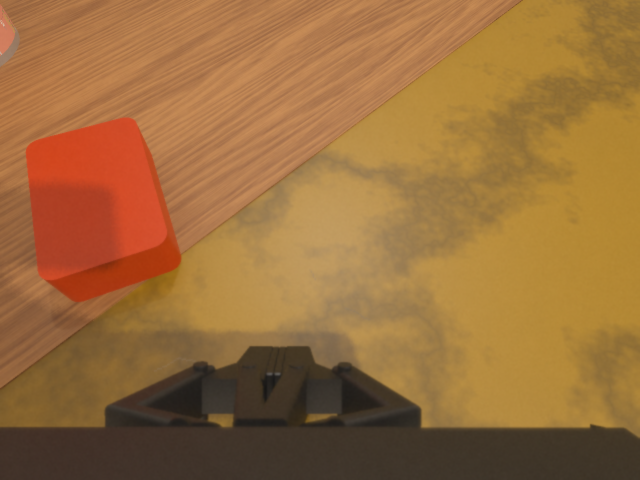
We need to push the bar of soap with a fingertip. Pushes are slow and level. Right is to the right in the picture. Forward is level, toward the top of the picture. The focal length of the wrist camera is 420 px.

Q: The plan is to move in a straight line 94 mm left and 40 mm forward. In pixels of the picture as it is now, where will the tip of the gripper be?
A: (60, 263)

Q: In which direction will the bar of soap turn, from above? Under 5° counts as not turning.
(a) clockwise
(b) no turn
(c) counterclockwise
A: a
